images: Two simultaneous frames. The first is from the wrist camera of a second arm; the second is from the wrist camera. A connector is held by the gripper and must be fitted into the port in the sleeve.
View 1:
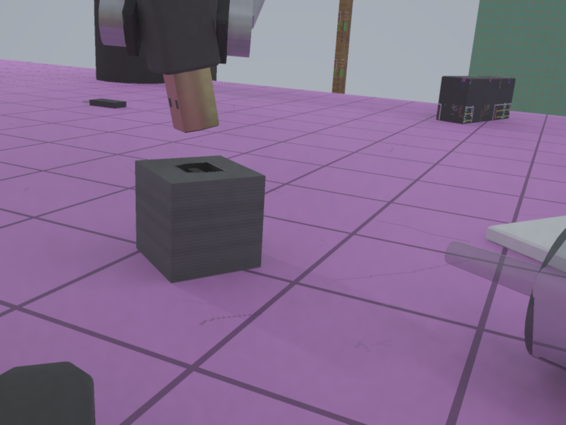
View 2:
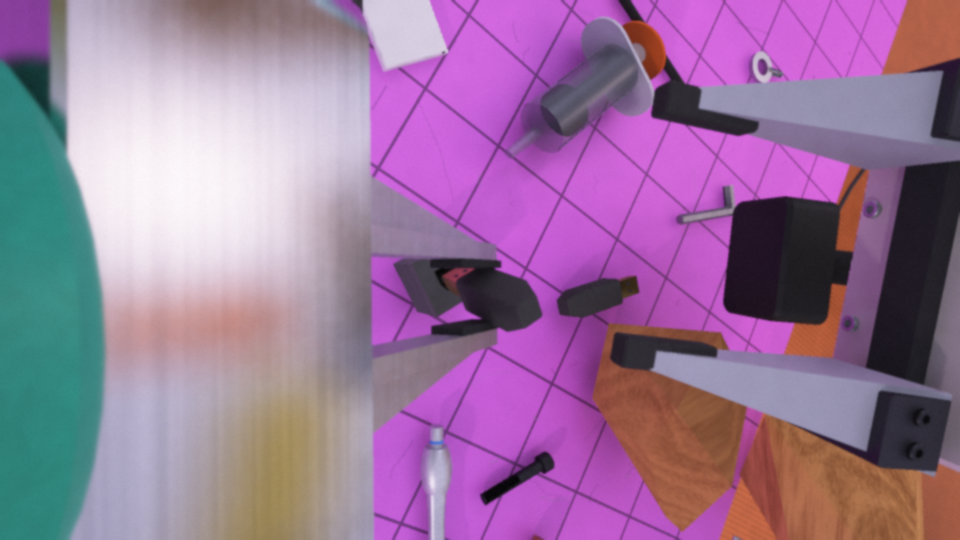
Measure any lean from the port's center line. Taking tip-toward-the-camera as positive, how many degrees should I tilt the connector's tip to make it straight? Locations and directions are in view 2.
-6 degrees
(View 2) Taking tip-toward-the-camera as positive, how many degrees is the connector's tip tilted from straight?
6 degrees
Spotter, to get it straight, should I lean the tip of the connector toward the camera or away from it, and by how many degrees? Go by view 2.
Away from the camera, 6°
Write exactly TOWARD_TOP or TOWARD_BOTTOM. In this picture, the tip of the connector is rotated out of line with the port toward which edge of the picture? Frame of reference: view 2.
TOWARD_TOP
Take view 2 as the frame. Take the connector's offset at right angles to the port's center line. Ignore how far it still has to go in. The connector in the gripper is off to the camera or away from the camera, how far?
To the camera, 2 mm.
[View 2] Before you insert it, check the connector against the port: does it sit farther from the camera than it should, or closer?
Closer
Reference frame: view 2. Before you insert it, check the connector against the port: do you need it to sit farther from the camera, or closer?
Farther
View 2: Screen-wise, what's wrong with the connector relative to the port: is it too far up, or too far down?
It's too far down on the screen.
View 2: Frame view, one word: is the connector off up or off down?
down
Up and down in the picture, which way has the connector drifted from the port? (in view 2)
Down
